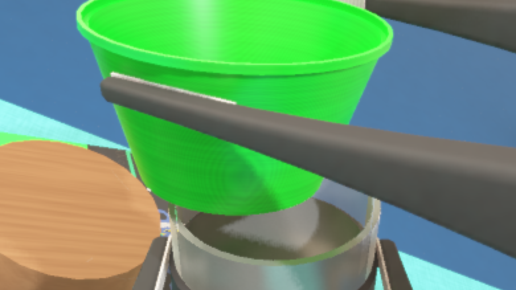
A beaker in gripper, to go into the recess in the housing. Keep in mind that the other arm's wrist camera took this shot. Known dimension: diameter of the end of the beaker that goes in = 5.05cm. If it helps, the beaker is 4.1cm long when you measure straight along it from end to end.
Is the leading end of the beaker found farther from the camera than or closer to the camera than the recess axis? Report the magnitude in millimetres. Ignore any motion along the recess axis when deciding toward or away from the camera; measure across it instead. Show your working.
Leading end at [232, 170], recess at [274, 197]
Gap along the axis ≈ 4.0 mm
Pushed straight in, it lands at [232, 182]
Its miss has a component of 15.6 px farther from the camera
Scale that way ≈ 2.01 px/mm
Offset = 15.6 / 2.01 = 7.8 mm
Answer: 7.8 mm farther

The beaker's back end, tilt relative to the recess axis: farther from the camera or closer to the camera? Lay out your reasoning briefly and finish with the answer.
Leading end at [232, 170]
30 mm back along its center line: [235, 63]
If it were straight, that would be at [228, 67]
The difference has a component of 5.4 px farther from the camera
At about 1.64 px/mm, that's 5.4 / 1.64 = 3.3 mm
Its back end leans asin(3.3 / 30) = 6° that way, so its leading end points closer to the camera
Answer: Farther
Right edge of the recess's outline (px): [371, 196]
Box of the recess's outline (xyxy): [175, 147, 372, 259]
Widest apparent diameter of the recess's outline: 197 px
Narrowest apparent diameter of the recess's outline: 112 px
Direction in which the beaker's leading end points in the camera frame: [-0.07, 0.84, 0.54]
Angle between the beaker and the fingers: 90 degrees
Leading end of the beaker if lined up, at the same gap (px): [274, 185]
